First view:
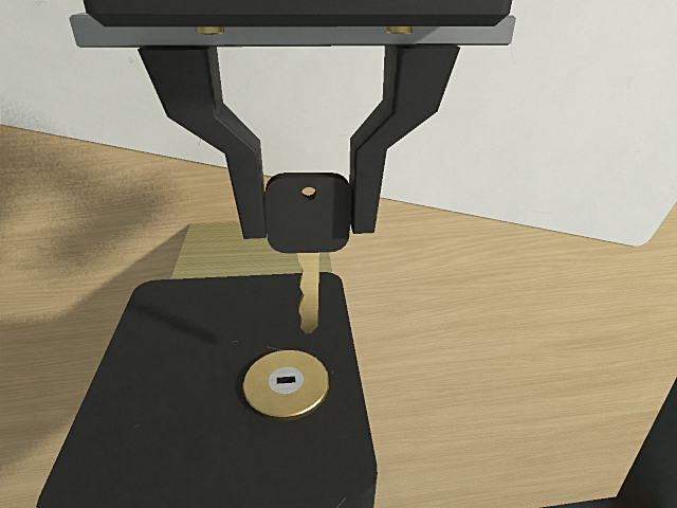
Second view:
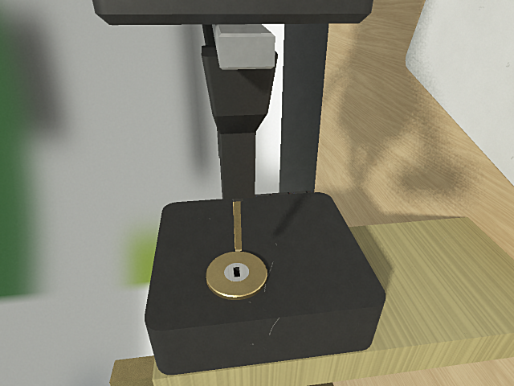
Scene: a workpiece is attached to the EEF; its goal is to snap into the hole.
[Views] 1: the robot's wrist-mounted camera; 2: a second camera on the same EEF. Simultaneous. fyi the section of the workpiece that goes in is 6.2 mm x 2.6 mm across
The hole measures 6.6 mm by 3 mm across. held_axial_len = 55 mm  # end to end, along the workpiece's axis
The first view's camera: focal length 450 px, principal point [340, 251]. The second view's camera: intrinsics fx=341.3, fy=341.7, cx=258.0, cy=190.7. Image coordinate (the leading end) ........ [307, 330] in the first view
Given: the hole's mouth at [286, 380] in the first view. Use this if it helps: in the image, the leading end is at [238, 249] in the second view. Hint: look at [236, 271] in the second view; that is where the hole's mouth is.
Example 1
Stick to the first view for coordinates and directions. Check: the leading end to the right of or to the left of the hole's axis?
Right
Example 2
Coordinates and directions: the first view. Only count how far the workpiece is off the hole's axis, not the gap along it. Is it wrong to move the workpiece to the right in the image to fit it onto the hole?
Yes
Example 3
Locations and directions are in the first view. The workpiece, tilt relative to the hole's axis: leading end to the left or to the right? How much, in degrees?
1° left
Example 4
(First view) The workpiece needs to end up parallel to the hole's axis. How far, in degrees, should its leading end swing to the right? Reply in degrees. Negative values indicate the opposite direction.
1
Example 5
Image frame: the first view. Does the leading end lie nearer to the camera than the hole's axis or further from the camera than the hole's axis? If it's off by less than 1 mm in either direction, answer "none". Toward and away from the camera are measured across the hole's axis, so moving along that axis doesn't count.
none
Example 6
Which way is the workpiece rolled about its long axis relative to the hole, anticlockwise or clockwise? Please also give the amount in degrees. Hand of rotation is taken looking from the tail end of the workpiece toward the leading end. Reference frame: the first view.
0°
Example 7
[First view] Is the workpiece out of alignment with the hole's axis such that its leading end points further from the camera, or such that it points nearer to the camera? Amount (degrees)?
0°
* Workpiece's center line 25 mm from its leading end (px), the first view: [308, 268]
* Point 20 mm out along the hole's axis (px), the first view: [283, 337]
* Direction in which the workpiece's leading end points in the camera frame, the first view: [-0.04, 0.84, 0.54]
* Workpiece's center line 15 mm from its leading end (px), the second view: [237, 222]
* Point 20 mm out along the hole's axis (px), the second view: [235, 240]
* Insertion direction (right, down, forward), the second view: [-0.01, 0.84, 0.54]
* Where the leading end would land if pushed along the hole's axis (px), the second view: [239, 284]
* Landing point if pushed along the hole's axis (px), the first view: [309, 377]
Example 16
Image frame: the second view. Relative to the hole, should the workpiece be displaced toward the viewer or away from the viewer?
Away from the viewer
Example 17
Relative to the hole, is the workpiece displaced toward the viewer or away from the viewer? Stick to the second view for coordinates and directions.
Toward the viewer
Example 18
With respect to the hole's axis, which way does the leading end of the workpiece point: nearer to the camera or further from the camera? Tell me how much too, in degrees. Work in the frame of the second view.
1° further
